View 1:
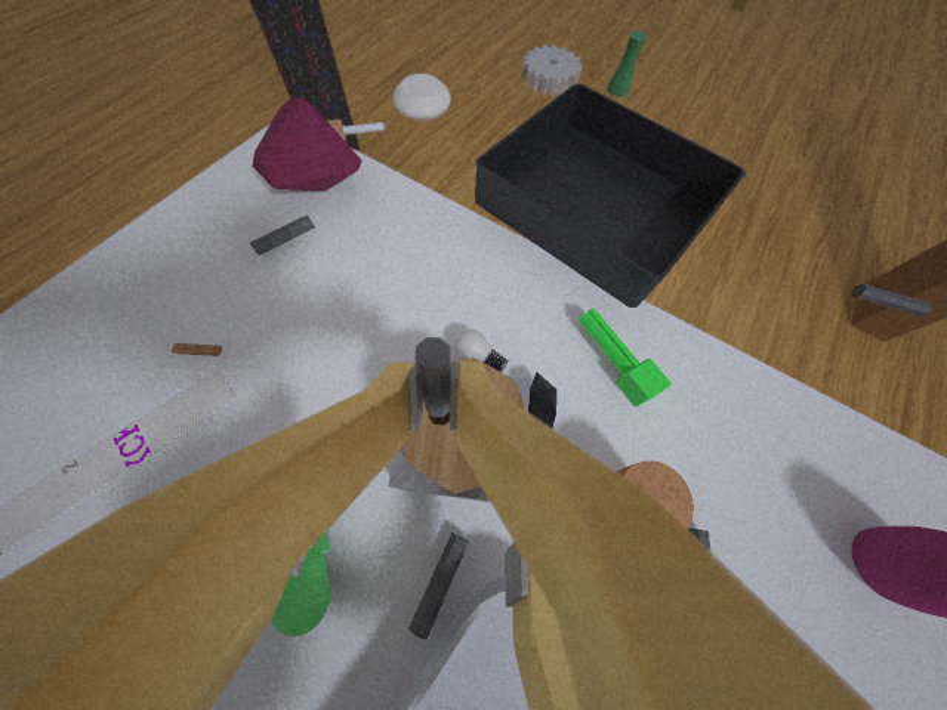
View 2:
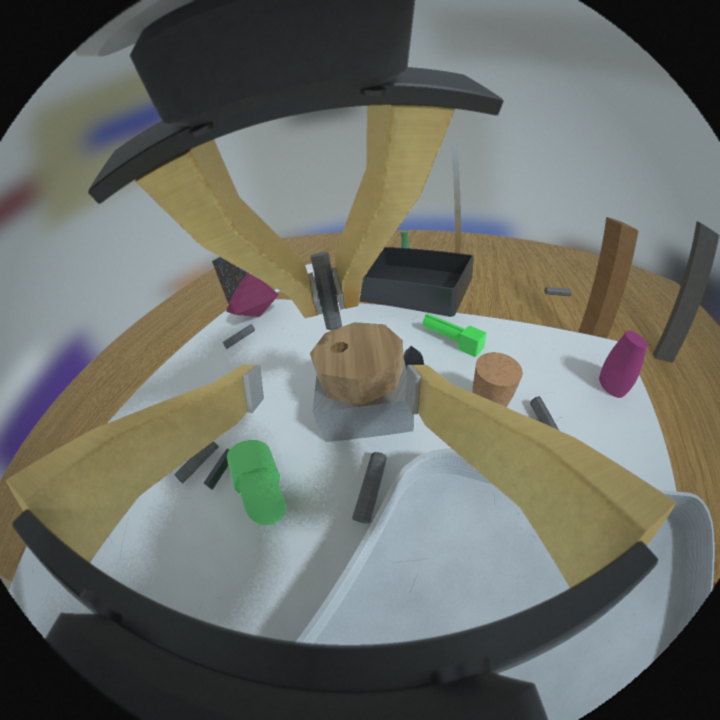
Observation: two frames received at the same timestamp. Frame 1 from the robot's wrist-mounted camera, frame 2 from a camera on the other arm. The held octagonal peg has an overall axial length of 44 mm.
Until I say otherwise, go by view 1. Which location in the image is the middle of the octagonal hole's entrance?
(441, 412)

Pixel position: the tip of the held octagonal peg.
(438, 405)

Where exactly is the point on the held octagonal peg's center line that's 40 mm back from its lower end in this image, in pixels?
(433, 358)

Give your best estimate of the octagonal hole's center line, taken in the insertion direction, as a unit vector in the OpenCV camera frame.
[-0.04, 0.40, 0.92]

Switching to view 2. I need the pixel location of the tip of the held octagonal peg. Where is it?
(333, 326)

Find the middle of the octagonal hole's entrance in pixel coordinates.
(339, 347)

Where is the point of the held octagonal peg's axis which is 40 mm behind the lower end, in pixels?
(320, 260)

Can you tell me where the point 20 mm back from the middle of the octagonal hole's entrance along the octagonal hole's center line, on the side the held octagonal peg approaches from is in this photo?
(332, 320)

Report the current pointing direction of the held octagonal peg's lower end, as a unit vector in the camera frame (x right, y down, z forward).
[0.14, 0.81, 0.57]

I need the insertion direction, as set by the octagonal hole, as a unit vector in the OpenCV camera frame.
[0.14, 0.76, 0.63]

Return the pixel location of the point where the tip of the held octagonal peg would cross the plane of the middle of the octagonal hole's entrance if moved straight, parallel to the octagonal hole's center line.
(339, 348)

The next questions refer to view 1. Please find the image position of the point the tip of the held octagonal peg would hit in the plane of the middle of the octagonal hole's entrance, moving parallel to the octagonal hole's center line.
(440, 415)

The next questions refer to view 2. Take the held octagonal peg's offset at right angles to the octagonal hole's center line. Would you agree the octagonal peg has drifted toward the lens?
Yes

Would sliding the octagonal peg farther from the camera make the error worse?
No

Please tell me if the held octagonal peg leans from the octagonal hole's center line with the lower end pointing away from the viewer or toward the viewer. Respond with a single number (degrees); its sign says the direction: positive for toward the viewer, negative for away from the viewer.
5

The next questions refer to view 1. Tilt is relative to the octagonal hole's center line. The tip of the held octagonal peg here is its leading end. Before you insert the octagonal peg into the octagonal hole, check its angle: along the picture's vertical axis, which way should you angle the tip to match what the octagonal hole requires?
Up

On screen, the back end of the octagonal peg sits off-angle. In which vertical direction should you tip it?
Down
